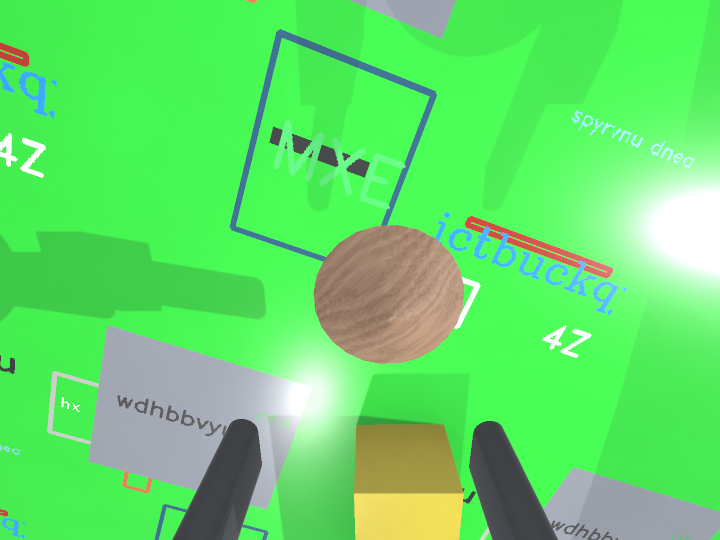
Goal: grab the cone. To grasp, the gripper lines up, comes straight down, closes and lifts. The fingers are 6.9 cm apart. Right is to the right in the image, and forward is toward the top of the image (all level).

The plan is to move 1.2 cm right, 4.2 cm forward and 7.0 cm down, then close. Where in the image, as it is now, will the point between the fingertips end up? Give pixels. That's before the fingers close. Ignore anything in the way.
(391, 261)

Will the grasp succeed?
No.
